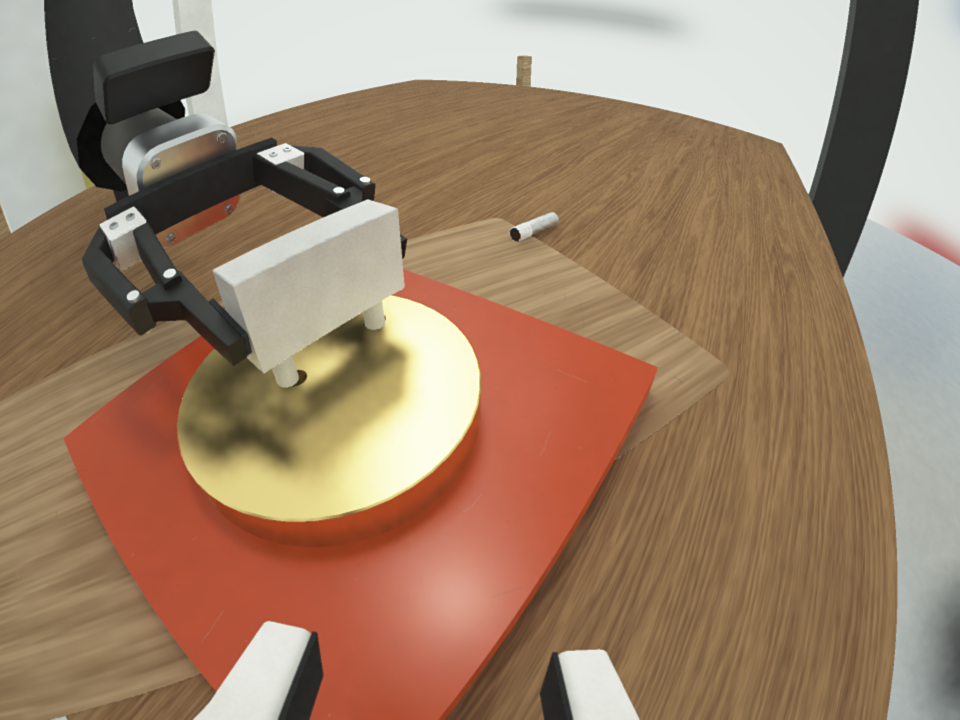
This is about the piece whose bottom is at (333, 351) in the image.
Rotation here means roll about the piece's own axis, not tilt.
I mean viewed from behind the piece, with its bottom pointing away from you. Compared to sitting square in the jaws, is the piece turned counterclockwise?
no

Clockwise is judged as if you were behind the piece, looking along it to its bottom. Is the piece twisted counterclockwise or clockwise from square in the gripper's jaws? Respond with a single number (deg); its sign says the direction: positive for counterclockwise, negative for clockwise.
-4
